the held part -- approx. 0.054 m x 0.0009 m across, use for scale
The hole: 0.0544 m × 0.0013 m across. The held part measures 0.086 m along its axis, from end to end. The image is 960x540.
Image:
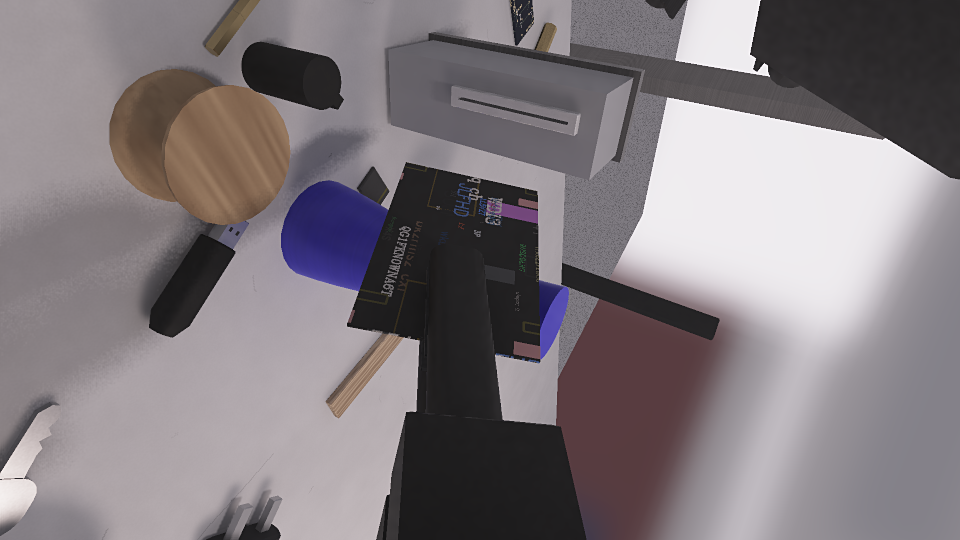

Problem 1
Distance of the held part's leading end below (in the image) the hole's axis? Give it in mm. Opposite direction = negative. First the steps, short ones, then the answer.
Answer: Tip at (472, 177), hole at (509, 110)
Gap along the axis ≈ 36.1 mm
Pushed straight in, it lands at (513, 151)
Its miss has a component of 38.2 px down in the image
Scale that way ≈ 2.3 px/mm
Offset = 38.2 / 2.3 = 16.6 mm
Final answer: 16.6

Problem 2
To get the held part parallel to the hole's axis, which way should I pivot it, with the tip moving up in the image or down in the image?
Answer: Down

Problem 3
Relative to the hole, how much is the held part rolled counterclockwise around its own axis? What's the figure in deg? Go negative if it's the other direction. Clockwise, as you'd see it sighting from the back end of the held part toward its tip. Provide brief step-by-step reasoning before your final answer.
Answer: Across its tip, its midline runs from (409, 163) to (534, 191)
Matched to the hole, that would run from (409, 173) to (536, 181)
So it's rolled about 10° clockwise
Final answer: -10

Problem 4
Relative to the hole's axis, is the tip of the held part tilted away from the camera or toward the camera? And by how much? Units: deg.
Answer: Away, 17°

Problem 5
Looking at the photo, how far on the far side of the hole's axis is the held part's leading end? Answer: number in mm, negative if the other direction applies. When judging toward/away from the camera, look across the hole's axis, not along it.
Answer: 8.0

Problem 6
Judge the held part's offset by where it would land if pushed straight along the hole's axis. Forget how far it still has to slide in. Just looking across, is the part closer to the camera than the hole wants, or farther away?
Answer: farther away

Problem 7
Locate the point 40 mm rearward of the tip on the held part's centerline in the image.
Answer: (462, 239)

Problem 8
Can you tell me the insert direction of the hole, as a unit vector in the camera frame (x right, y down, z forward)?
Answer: [0.51, -0.46, 0.73]

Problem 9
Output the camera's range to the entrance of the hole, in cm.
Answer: 22.8 cm

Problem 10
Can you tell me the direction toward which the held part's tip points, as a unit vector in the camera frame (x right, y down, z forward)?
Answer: [0.08, -0.68, 0.73]

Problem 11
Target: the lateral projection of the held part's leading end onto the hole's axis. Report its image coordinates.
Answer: (466, 131)

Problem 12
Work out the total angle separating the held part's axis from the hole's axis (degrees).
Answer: 28°
